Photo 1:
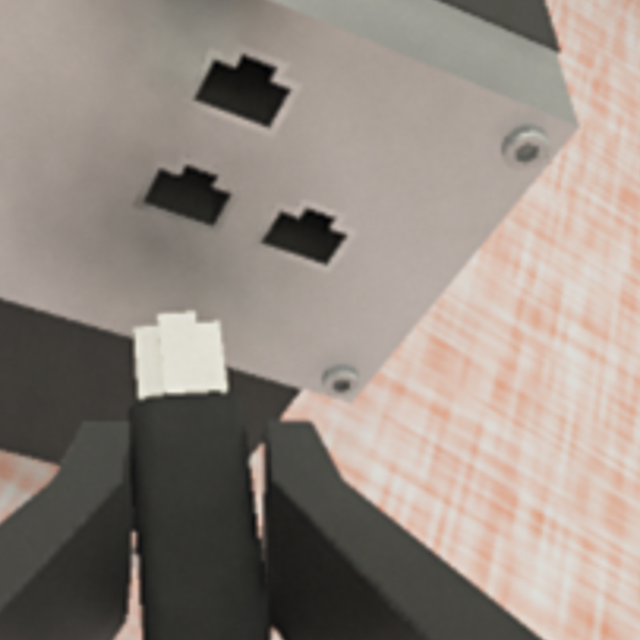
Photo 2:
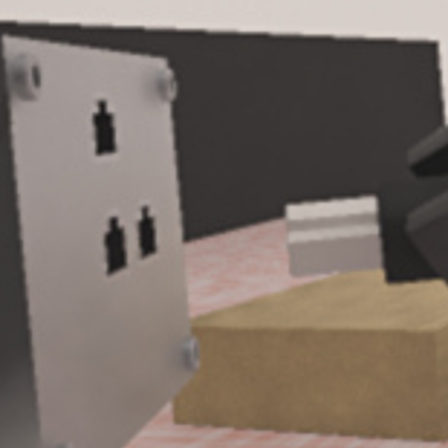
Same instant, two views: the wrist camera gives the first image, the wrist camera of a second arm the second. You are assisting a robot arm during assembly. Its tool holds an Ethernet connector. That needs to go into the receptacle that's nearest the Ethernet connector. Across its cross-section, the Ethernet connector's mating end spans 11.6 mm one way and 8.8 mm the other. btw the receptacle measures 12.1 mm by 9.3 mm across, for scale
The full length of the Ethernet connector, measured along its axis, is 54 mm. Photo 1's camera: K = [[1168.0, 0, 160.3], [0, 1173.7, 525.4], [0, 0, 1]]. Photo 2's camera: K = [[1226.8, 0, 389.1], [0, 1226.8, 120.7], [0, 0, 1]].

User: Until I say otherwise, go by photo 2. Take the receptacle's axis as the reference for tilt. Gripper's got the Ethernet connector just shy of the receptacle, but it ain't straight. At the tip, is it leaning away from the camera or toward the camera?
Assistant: Toward
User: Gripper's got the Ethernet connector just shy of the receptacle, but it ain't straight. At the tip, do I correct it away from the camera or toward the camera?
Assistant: Away
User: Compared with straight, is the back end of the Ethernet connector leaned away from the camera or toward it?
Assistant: Away from the camera
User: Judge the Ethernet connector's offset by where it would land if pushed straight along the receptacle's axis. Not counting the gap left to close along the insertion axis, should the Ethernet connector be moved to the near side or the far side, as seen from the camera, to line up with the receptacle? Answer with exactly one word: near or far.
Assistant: far
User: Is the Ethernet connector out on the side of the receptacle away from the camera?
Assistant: No
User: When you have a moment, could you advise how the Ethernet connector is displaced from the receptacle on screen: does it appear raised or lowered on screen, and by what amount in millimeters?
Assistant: Lowered, 1.1 mm
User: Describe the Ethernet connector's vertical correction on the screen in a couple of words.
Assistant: Move it up
